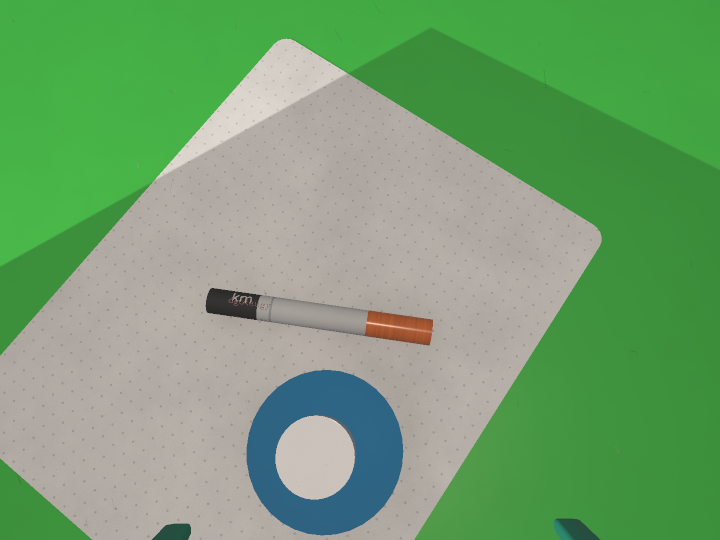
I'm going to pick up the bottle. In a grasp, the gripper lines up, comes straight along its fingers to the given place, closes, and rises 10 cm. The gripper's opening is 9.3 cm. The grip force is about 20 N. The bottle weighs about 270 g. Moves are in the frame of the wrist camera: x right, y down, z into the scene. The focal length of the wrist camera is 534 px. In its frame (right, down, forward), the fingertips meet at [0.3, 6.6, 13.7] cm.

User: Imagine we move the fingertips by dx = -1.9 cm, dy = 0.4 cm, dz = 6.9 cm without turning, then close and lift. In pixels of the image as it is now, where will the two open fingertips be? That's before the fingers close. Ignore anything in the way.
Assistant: [198, 454] and [440, 450]

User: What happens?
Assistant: It's held firmly, and lifts cleanly.

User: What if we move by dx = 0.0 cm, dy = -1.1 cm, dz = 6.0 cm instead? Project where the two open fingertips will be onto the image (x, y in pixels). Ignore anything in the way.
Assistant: [242, 422] and [494, 418]

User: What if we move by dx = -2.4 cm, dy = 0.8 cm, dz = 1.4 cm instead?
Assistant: [123, 531] and [451, 527]

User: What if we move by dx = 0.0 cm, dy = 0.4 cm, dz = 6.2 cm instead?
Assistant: [243, 460] and [493, 457]
